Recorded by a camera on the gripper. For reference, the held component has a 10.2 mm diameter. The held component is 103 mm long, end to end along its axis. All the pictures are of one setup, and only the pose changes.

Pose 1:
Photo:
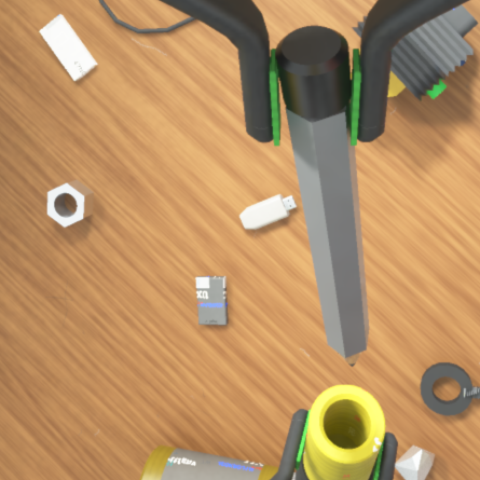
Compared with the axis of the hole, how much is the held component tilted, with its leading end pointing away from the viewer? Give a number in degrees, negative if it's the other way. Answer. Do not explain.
+4

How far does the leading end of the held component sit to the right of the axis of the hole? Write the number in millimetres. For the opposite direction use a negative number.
-2.3

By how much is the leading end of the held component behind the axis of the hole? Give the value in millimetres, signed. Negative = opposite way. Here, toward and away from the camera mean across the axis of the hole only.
+4.1
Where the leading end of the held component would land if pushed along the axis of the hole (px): (342, 404)
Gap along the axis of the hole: 23.8 mm

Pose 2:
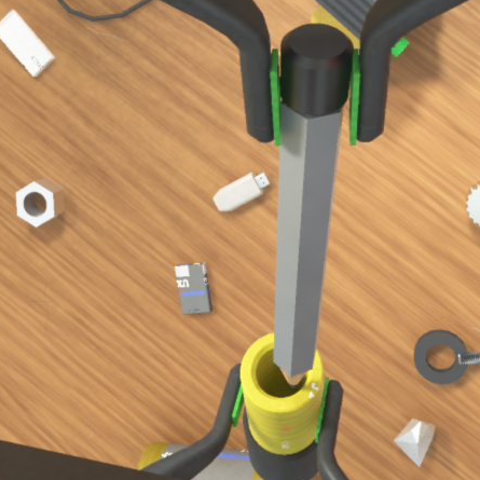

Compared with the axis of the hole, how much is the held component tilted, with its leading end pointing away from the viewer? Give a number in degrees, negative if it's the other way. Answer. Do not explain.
-1

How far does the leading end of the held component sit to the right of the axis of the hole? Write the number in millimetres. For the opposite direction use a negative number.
+2.4

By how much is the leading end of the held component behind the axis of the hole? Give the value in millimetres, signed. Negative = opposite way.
-4.3
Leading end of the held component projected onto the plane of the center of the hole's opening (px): (292, 386)
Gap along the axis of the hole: 0.2 mm

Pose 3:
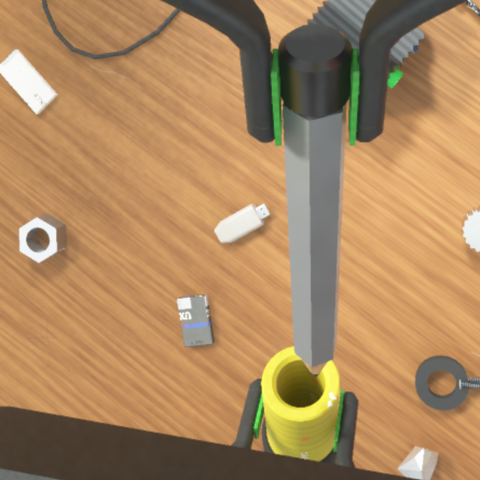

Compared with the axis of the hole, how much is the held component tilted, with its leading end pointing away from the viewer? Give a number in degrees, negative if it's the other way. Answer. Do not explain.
+3

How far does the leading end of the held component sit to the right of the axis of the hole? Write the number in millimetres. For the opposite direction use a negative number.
+3.7

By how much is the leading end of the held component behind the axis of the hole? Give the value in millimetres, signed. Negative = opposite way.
-4.2
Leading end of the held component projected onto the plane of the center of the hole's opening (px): (315, 396)
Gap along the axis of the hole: 11.0 mm

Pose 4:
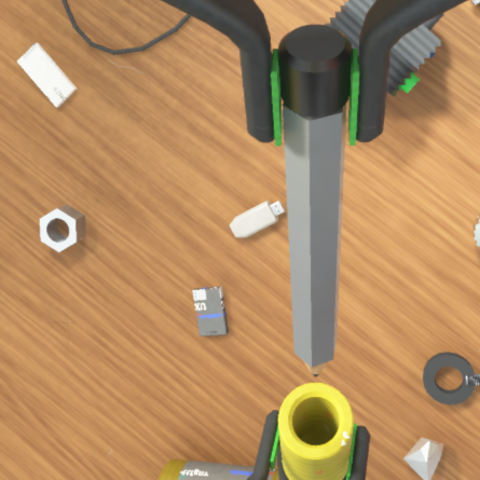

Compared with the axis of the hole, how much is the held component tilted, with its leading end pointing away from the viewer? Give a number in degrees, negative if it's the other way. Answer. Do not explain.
0

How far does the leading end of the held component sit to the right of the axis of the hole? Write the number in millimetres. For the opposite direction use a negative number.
0.0

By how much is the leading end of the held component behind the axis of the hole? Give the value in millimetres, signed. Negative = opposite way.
0.0
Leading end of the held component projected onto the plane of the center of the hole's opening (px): (315, 419)
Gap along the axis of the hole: 26.5 mm

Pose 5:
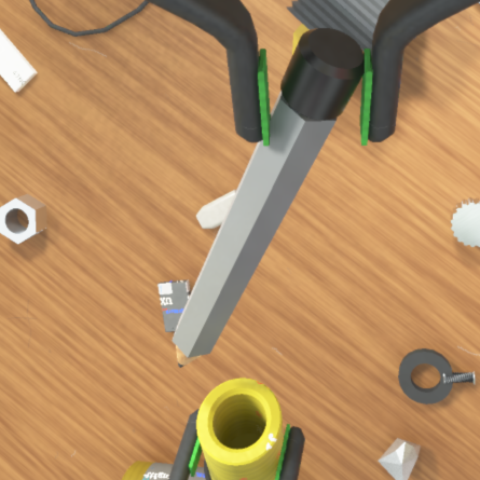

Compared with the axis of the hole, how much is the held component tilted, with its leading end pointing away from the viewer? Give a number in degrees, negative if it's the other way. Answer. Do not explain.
+7

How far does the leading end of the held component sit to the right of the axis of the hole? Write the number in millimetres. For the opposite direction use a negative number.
-10.1

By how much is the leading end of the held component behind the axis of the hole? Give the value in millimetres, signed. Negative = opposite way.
+12.9
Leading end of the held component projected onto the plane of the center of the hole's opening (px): (185, 382)
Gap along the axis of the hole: 9.4 mm

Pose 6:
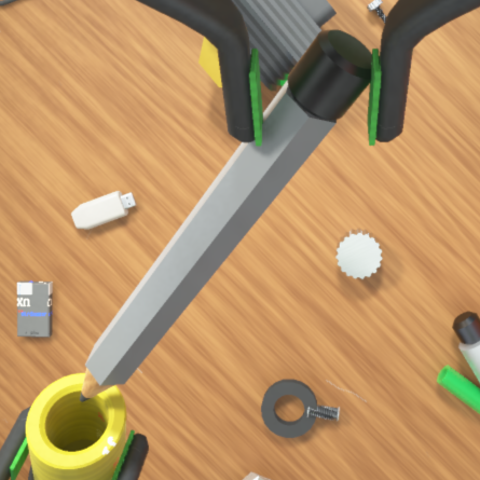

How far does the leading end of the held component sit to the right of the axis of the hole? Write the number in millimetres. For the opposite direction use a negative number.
+1.2

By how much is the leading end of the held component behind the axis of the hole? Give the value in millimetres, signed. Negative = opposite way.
+3.6
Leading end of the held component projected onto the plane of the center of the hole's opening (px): (82, 400)
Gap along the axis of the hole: 0.3 mm

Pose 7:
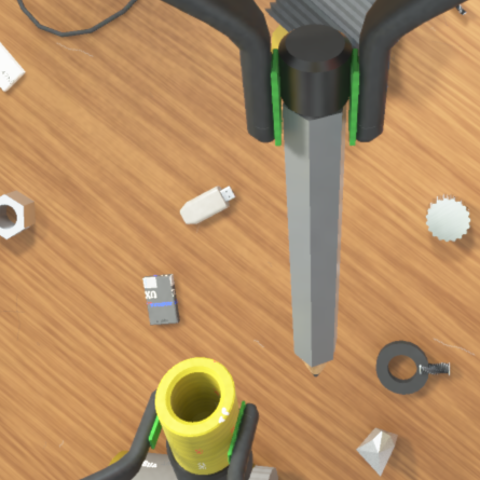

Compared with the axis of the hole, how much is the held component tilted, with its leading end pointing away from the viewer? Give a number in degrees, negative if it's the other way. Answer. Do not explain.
0

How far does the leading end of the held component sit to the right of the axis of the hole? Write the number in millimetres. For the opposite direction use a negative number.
+29.8

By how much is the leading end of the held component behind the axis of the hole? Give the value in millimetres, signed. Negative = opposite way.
-6.5
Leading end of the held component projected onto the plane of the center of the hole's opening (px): (315, 395)
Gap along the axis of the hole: 11.8 mm

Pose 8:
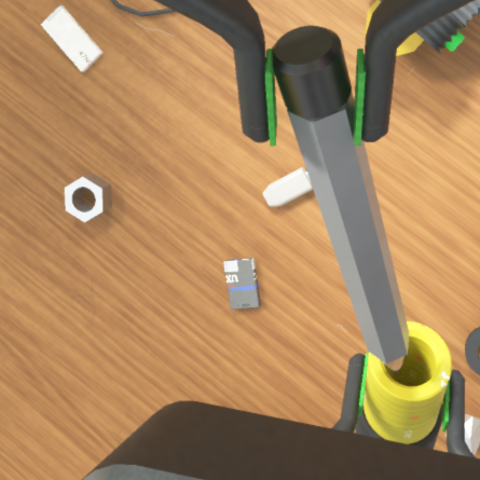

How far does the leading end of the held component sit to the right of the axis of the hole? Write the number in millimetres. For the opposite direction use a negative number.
-2.5

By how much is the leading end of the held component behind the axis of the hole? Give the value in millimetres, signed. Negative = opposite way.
-4.0
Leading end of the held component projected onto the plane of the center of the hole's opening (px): (397, 371)
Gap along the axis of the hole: 0.3 mm
